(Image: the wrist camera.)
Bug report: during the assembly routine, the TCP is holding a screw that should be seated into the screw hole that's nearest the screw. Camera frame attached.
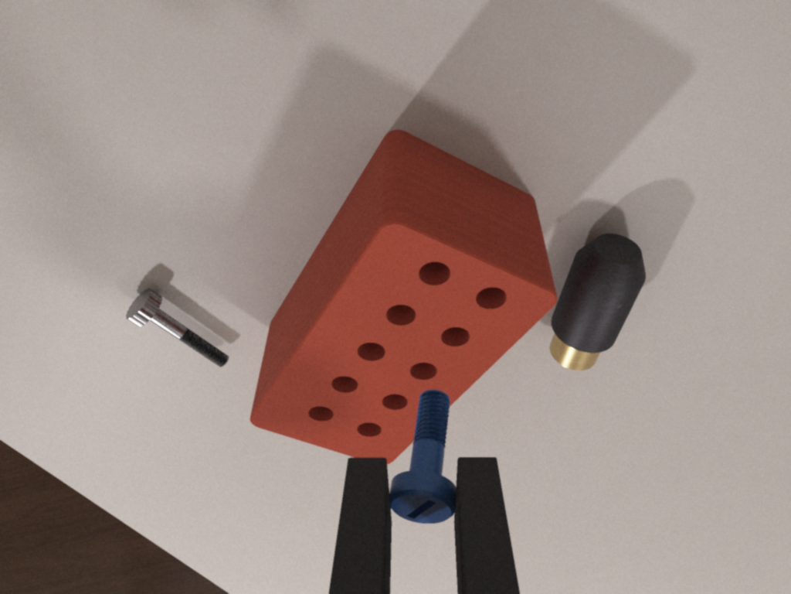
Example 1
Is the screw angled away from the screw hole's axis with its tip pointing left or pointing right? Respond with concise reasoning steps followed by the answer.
Tip at (434, 397)
20 mm back along its center line: (423, 493)
If it were straight, that would be at (438, 492)
The difference has a component of 14.9 px left
At about 5.85 px/mm, that's 14.9 / 5.85 = 2.5 mm
Its tail end leans asin(2.5 / 20) = 7° that way, so its tip points right
So: Right
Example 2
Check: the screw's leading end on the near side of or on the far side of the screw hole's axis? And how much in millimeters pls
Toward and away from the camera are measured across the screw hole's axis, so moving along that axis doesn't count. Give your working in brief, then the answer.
Tip at (434, 397), screw hole at (434, 273)
Gap along the axis ≈ 36.4 mm
Pushed straight in, it lands at (430, 271)
Its miss has a component of 2.8 px to the near side
Scale that way ≈ 3.19 px/mm
Offset = 2.8 / 3.19 = 0.9 mm
So: Near side, 0.9 mm
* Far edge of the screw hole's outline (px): (434, 285)
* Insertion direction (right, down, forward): [0.02, -0.70, 0.72]
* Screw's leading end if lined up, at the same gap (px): (439, 400)
